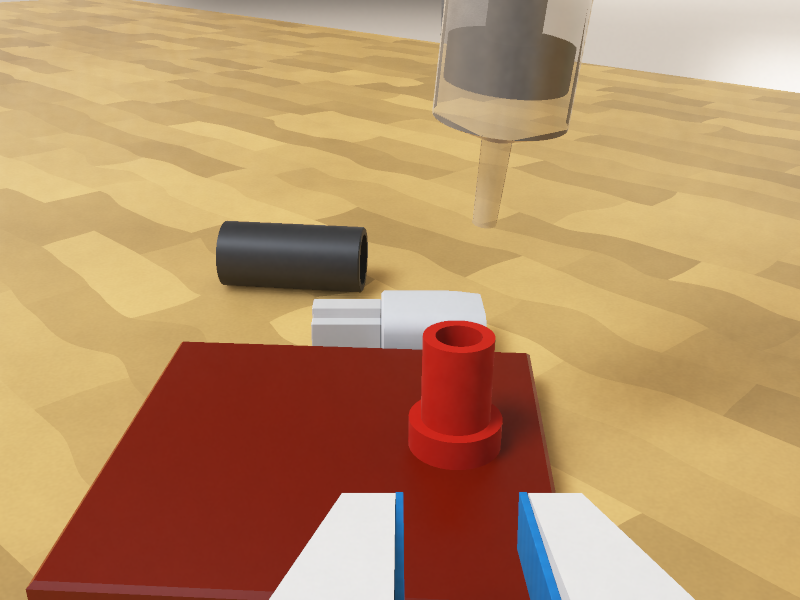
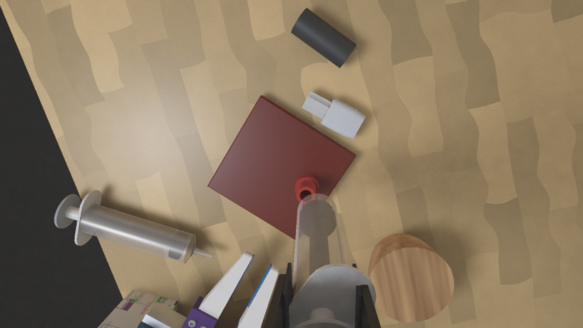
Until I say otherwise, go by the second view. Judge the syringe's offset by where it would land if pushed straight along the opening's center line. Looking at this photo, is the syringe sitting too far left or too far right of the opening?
It's sitting too far right.

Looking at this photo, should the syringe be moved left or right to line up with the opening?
It should be moved left.

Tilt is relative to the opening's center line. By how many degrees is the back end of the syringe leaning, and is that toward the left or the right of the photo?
2°, toward the right.

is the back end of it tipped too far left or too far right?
right

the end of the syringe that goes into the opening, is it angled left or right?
left

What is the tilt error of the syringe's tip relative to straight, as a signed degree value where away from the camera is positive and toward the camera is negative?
-6°

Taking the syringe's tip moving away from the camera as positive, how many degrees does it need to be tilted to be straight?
6°

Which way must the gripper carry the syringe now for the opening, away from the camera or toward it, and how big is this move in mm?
Away from the camera, 4.6 mm.

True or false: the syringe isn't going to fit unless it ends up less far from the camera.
False
